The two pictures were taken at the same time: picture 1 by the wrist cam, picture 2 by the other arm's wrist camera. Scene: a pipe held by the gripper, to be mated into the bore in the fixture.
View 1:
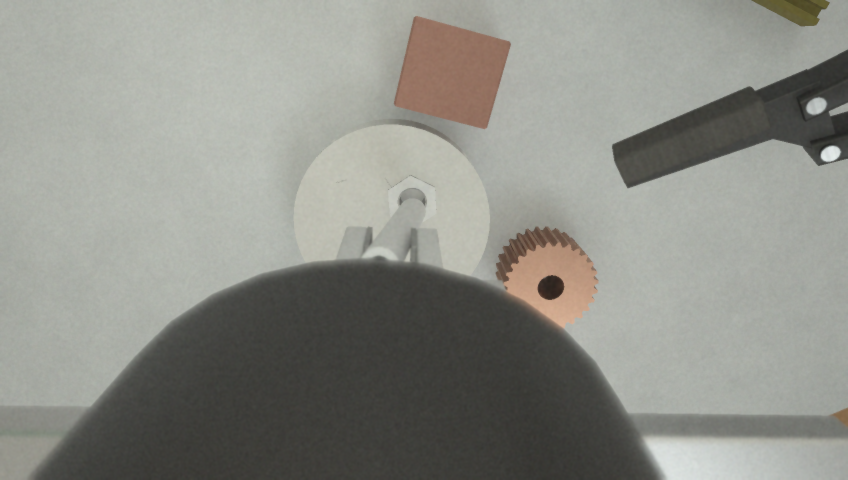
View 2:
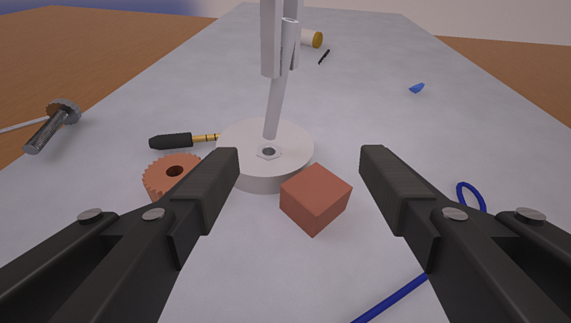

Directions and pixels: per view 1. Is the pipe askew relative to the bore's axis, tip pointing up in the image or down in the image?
down

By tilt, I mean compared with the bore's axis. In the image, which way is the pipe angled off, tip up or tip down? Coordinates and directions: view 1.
Tip down

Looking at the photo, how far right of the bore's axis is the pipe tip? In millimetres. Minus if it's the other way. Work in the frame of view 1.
0.0

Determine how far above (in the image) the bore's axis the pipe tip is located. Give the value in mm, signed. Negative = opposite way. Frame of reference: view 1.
0.0

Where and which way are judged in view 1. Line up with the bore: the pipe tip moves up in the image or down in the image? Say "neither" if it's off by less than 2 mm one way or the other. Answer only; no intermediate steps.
neither

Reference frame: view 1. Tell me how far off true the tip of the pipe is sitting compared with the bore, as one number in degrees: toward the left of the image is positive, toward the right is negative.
-7°

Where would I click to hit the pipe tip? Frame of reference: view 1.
(412, 211)

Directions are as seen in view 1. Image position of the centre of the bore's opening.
(412, 202)

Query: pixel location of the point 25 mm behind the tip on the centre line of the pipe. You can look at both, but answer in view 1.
(404, 224)

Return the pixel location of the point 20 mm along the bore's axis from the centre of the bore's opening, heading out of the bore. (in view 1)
(412, 216)

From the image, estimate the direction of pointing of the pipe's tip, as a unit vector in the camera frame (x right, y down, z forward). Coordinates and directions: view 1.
[0.09, -0.23, 0.97]

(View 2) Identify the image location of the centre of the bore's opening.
(268, 150)

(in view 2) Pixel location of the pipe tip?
(269, 136)

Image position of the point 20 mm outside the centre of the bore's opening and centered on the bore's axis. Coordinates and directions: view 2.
(269, 129)

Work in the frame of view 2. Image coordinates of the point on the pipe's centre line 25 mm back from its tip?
(274, 105)

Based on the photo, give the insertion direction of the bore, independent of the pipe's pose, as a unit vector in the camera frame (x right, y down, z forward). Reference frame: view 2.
[-0.05, 0.75, 0.66]

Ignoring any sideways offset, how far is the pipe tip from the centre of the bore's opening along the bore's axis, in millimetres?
13.8 mm

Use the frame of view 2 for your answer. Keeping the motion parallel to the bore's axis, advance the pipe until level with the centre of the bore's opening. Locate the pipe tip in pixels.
(268, 150)

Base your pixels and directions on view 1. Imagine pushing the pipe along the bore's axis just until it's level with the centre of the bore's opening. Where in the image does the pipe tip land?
(412, 202)
